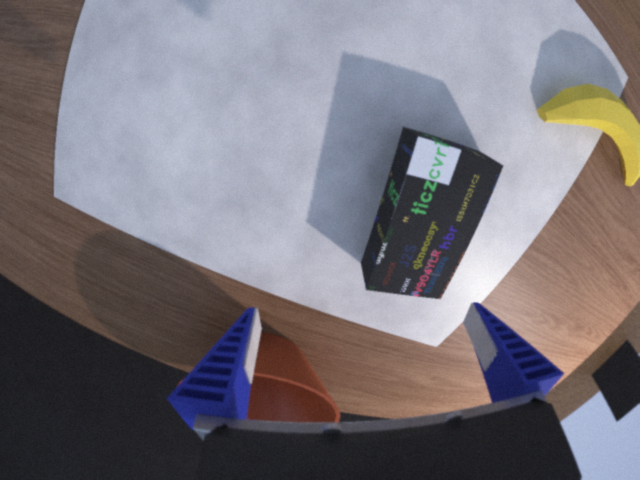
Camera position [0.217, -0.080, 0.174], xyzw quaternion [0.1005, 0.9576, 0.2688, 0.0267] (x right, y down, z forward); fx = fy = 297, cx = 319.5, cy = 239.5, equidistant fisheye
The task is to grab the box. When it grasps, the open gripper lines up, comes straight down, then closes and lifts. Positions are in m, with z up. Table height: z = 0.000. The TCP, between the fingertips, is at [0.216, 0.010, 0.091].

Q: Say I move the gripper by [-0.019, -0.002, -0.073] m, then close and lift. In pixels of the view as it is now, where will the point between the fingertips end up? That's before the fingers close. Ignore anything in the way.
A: [382, 221]

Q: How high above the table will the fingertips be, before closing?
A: 0.018 m

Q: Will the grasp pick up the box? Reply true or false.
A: false

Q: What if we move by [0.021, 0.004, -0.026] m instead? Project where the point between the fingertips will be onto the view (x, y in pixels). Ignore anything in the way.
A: [320, 292]

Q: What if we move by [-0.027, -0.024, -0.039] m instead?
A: [408, 212]

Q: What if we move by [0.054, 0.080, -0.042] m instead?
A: [297, 361]
